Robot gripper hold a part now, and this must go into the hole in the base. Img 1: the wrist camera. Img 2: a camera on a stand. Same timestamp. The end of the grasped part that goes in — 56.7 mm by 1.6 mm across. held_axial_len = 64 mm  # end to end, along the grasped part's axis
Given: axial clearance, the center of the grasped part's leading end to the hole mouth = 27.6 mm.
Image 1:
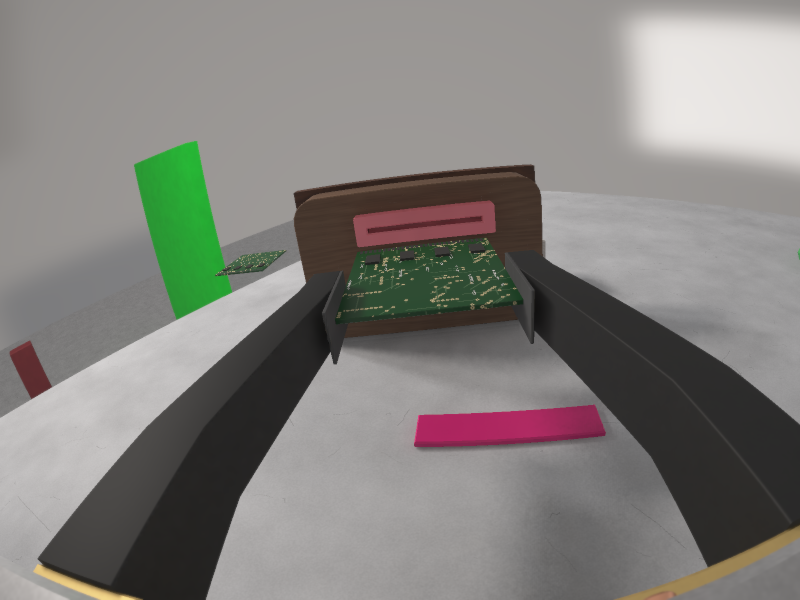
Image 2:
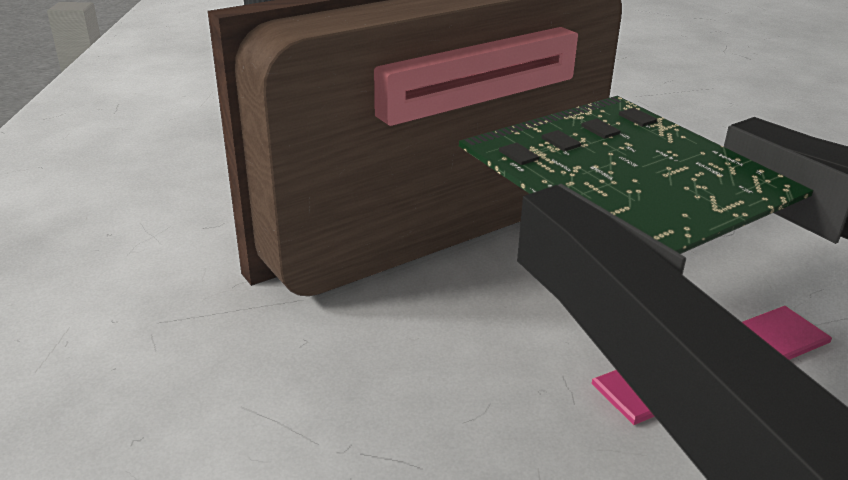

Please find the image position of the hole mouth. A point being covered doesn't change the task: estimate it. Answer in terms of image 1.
[425, 224]

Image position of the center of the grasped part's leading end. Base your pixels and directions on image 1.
[422, 245]

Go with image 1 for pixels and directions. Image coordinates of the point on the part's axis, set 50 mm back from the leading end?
[427, 293]

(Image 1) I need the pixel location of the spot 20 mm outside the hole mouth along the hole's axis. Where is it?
[426, 235]

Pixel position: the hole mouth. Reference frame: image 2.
[488, 76]

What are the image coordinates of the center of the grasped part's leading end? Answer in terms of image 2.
[542, 119]

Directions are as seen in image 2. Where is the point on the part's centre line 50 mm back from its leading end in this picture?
[686, 199]

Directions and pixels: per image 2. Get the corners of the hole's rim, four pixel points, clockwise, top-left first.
[406, 92], [561, 55], [560, 63], [406, 100]

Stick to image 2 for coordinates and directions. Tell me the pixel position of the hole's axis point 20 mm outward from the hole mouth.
[532, 98]

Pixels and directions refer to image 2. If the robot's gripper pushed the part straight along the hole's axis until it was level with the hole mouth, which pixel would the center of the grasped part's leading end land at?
[480, 86]

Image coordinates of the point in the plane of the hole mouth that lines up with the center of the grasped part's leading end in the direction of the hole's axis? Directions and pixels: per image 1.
[420, 230]

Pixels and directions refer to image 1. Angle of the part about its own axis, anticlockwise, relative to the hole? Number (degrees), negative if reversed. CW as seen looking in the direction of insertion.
0

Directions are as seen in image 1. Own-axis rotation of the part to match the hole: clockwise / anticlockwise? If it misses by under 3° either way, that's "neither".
neither

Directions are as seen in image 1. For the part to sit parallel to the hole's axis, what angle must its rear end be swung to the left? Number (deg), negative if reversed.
0

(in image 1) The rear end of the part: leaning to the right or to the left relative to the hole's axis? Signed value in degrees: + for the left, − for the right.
0

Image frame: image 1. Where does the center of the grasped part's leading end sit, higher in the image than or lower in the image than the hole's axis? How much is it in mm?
lower, 2.9 mm

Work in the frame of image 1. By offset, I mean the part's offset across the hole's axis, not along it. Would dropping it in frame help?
No

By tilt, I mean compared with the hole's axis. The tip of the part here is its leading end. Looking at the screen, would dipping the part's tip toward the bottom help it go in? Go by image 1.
Yes

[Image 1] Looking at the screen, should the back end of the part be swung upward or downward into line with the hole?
upward

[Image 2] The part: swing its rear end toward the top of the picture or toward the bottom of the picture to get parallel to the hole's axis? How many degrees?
up, 1°

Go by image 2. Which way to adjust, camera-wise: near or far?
Far.

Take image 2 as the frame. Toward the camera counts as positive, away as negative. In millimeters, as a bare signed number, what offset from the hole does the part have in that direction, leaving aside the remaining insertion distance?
0.9
